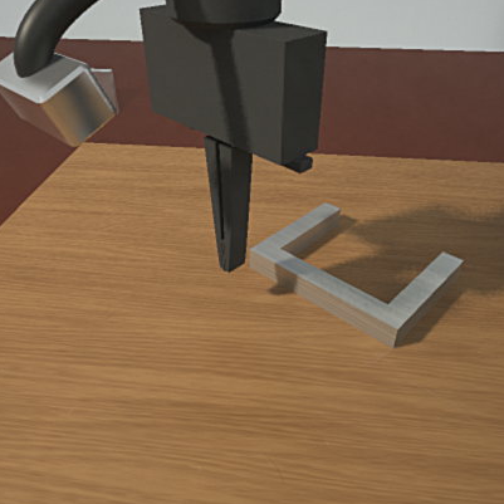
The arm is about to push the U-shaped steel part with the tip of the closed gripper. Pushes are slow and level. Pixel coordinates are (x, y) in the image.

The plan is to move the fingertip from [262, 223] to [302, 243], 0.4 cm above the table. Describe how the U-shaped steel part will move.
It slides along with almost no turn.
